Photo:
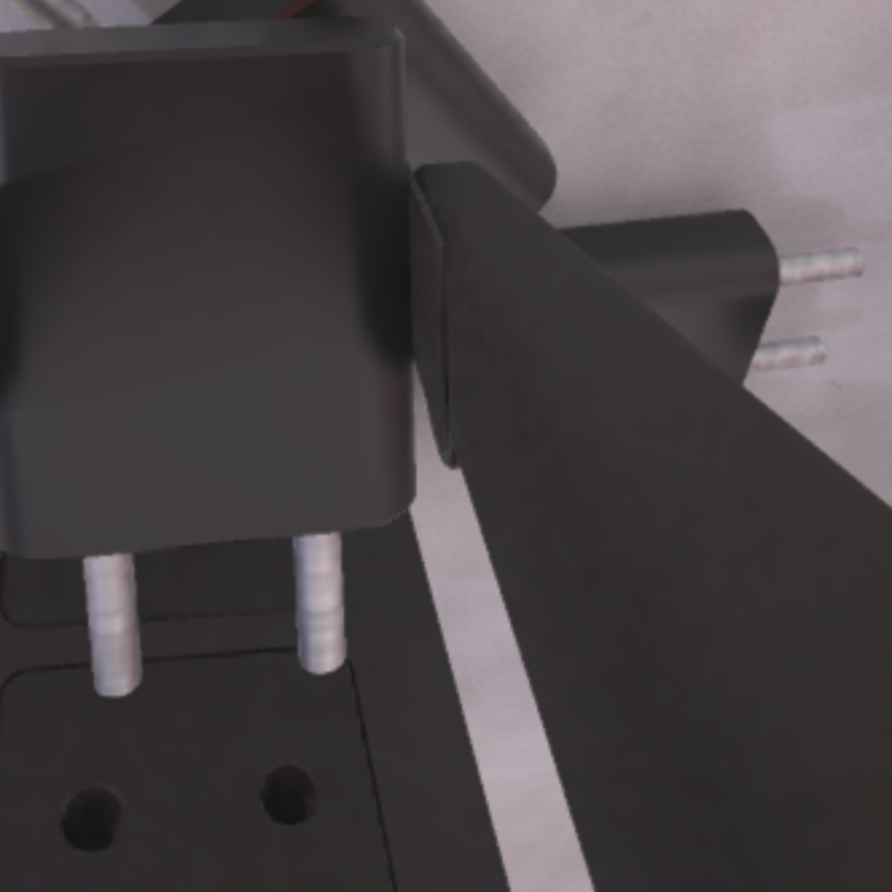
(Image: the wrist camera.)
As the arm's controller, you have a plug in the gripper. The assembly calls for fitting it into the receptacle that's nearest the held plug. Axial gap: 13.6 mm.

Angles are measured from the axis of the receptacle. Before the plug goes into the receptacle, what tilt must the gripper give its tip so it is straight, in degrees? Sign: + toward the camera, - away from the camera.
-19°
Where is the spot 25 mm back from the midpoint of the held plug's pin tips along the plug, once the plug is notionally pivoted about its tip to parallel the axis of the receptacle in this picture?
(281, 511)
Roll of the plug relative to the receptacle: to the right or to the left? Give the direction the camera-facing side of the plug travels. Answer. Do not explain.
left
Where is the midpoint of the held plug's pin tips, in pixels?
(221, 673)
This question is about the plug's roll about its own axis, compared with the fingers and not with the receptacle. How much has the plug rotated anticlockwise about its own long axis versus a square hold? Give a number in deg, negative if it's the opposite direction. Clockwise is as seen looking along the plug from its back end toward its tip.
0
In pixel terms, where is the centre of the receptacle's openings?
(194, 804)
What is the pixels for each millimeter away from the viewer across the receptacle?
11.1
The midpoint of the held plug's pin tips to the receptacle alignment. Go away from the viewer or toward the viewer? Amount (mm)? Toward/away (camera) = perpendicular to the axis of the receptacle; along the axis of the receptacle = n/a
toward, 5.1 mm
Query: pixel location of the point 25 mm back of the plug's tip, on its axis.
(206, 429)
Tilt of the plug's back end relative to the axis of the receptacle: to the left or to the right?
left
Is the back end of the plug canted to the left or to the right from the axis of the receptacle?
left
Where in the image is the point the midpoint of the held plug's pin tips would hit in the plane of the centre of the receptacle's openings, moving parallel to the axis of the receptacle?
(194, 746)
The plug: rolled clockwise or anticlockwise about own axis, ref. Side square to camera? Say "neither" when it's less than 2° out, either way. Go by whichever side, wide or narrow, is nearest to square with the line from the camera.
clockwise
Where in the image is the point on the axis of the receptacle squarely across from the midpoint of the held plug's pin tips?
(222, 731)
